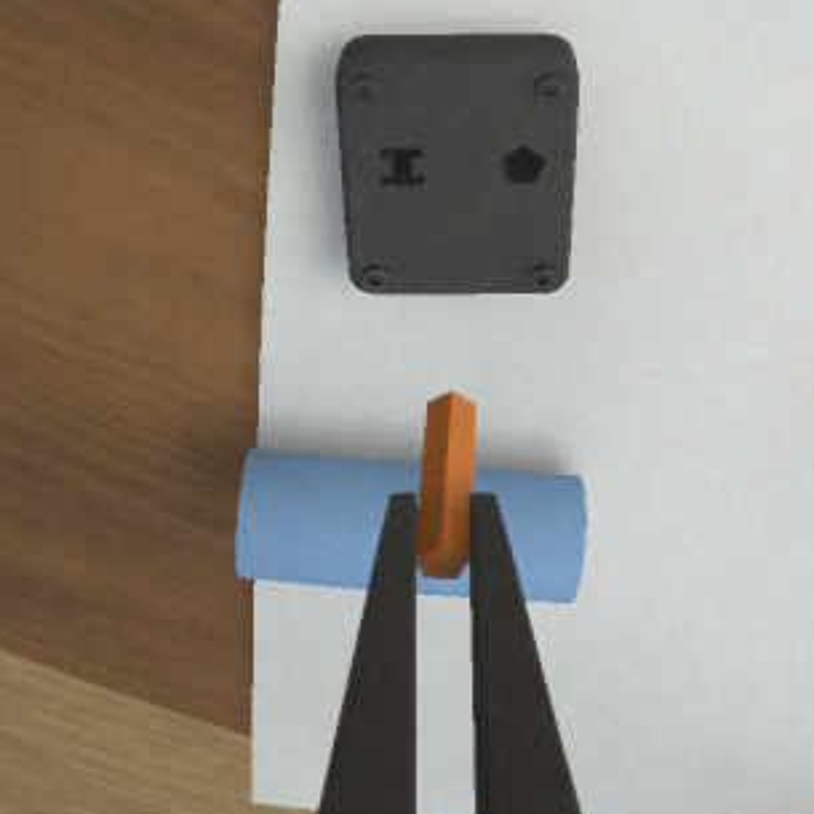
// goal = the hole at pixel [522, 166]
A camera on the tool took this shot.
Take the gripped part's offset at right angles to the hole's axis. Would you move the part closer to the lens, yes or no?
Yes
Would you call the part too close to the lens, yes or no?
No
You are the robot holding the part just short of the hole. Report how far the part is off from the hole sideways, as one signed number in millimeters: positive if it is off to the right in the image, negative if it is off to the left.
-13.2 mm
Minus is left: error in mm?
-13.2 mm
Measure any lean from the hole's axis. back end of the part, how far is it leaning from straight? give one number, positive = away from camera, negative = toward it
+2°
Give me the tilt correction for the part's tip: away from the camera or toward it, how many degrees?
Away from the camera, 2°
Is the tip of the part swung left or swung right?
It's swung right.
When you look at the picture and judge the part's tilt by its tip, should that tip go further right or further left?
The tip should go further left.
